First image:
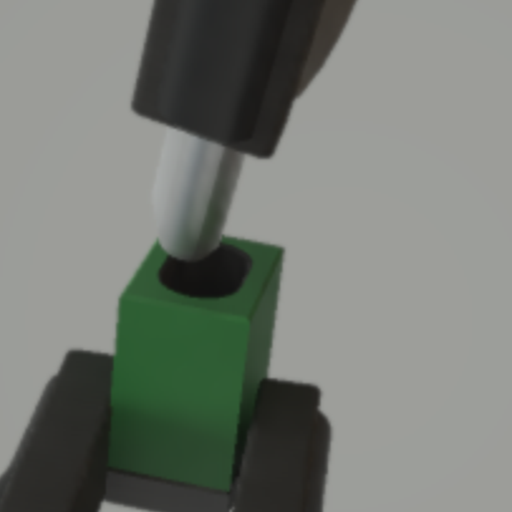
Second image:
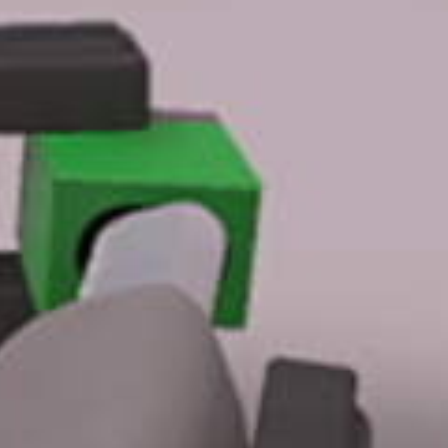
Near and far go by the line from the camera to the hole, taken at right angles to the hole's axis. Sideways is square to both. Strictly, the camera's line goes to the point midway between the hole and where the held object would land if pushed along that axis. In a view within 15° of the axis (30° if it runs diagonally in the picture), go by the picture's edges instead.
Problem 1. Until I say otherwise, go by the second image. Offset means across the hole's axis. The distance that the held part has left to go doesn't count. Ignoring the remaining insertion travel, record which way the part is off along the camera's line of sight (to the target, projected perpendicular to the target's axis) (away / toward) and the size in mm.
Toward, 2 mm
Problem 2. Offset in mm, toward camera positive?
2 mm
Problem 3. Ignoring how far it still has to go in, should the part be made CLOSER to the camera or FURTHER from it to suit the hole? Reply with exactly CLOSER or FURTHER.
FURTHER
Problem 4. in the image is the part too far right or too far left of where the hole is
too far right
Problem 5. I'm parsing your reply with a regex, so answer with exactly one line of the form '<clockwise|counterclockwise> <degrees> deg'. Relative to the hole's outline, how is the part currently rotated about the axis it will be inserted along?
counterclockwise 25 deg
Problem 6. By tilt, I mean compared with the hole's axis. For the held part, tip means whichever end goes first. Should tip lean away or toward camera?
away
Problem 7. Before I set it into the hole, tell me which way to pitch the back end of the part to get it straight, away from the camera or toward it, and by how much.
Toward the camera by 2°
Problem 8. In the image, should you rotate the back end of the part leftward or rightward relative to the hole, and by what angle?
Rightward, 18°
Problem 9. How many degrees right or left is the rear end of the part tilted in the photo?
18° left.
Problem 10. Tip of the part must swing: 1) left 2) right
1
